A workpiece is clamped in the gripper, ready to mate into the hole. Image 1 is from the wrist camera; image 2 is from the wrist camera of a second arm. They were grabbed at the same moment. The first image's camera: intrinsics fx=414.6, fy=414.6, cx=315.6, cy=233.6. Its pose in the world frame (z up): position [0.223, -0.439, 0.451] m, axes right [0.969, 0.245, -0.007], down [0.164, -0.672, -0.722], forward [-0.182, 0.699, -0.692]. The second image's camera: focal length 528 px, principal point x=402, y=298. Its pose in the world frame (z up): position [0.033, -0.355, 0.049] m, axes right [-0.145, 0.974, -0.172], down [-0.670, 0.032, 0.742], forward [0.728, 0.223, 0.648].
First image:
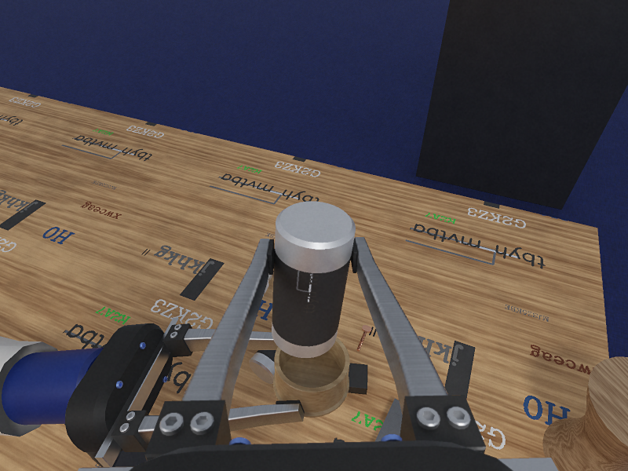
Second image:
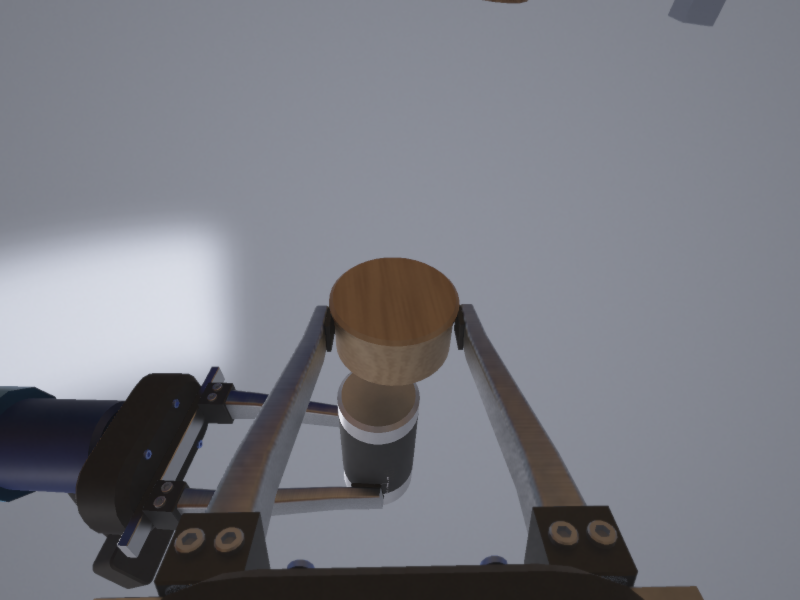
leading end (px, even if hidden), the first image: x=304, y=333
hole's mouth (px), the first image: x=312, y=358
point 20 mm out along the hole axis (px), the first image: x=312, y=337
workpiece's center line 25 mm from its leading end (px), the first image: x=307, y=303
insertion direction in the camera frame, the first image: [-0.03, 0.81, 0.59]
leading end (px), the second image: x=378, y=393
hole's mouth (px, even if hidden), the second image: x=393, y=341
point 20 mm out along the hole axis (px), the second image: x=392, y=371
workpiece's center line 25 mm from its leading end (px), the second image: x=378, y=422
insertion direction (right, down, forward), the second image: [0.04, -0.74, -0.68]
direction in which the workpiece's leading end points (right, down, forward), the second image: [0.04, -0.70, -0.72]
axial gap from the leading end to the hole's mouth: 30 mm
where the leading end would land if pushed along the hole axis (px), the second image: x=379, y=349
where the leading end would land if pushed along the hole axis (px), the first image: x=303, y=365

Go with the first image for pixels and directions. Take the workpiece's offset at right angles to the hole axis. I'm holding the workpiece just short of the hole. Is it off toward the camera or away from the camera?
It's off toward the camera.

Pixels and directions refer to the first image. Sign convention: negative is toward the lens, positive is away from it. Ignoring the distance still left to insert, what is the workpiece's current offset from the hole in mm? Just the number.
-5

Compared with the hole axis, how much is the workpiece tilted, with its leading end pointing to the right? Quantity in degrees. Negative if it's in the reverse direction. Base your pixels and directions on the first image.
-3

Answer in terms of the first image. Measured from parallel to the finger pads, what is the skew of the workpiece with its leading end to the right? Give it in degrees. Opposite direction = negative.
-6

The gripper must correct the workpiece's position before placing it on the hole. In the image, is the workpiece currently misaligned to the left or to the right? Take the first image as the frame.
To the left

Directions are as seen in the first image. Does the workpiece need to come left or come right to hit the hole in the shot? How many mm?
Right, 5 mm
